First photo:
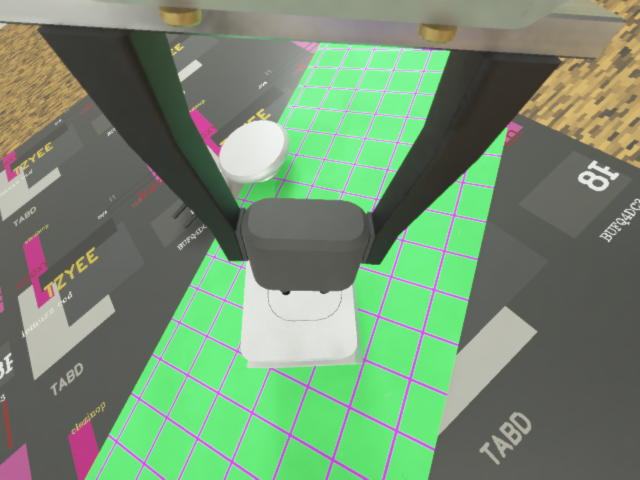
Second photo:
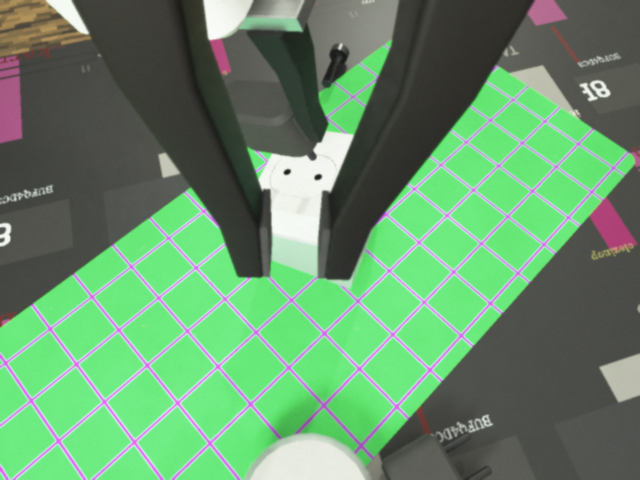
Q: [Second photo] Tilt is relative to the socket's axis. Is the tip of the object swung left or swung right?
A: It's swung right.

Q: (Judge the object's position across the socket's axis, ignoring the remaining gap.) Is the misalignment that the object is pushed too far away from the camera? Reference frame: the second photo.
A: Yes

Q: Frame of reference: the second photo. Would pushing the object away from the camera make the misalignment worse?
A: Yes

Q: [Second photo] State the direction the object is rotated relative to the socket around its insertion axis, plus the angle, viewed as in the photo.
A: clockwise, 2°

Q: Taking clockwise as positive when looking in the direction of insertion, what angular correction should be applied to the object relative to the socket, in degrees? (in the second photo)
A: -2°

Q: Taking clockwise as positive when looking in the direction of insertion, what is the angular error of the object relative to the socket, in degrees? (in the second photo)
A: 2°

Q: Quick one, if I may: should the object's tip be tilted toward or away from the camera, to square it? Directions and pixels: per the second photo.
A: Toward

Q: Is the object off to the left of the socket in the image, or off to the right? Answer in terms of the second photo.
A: It's off to the right.

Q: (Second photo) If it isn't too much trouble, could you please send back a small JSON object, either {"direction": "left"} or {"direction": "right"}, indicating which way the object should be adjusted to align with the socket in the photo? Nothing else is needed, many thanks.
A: {"direction": "left"}
